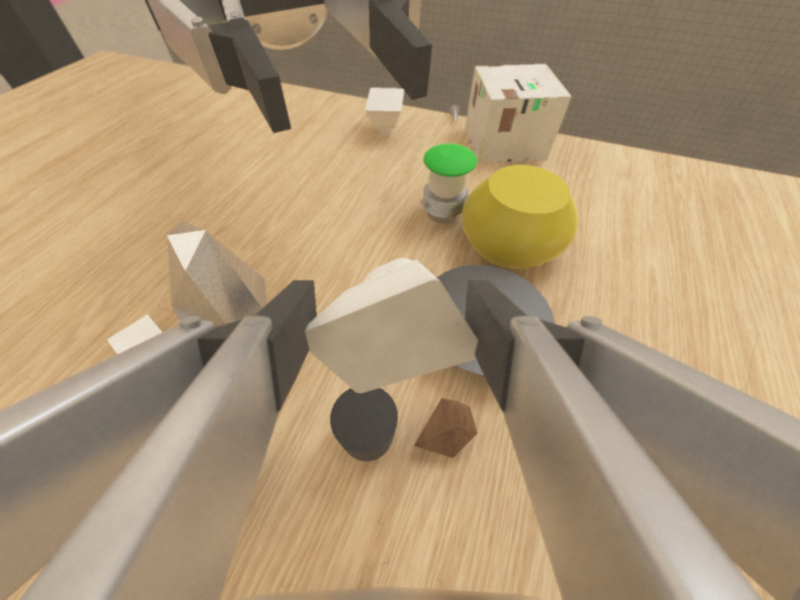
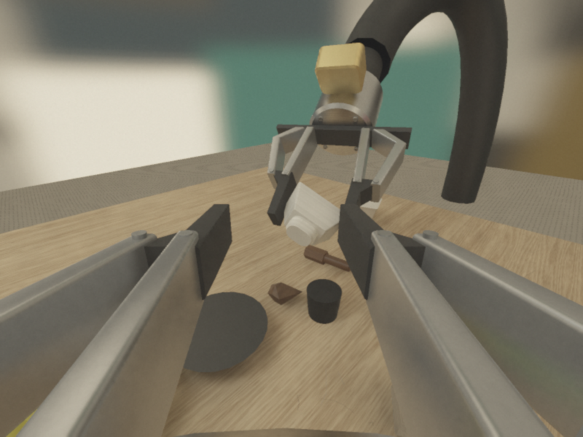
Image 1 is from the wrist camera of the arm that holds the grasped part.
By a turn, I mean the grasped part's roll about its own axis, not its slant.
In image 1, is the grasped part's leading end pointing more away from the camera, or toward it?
Away

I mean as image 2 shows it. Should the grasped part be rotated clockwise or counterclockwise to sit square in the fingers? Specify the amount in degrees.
Counterclockwise, 30.8 deg

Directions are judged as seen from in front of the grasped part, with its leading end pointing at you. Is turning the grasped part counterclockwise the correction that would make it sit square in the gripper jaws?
Yes
